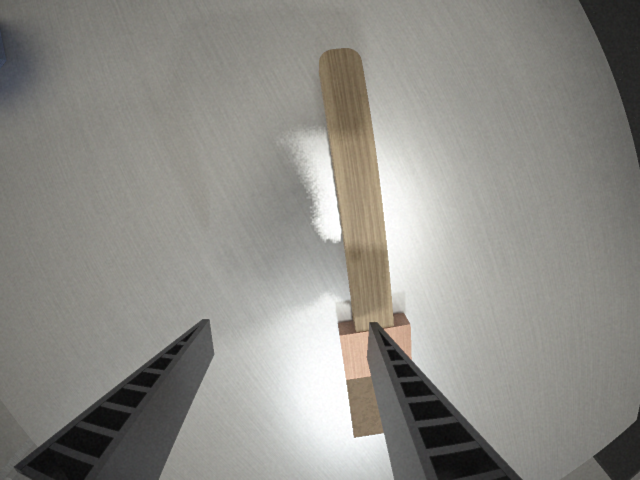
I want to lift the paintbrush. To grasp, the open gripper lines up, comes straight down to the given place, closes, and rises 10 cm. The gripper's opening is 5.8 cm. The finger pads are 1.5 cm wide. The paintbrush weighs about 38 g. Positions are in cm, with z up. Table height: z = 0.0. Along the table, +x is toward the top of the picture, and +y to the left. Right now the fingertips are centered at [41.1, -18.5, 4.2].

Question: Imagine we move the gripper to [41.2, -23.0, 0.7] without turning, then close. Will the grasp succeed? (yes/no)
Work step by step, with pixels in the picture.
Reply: Open fingertips: [327, 301] and [446, 298]
Their height above the table: 0.7 cm
Way in: clear.
The fingers overlap it by 0.5 cm from their tips.
Width at the pads: 1.9 cm
Once gripped, the pads press on it head-on.
Weight: about 38 g
Center of mass: [370, 300], 0.1 cm horizontally from the middle of where it's gripped
The pads can hold that.
Answer: yes

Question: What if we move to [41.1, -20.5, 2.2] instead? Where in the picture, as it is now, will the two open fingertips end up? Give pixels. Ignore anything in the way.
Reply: [270, 316] and [406, 315]

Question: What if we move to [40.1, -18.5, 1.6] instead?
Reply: [230, 328] and [358, 330]

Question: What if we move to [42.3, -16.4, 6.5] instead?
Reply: [128, 334] and [308, 346]

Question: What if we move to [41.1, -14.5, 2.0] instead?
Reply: [145, 308] and [266, 315]
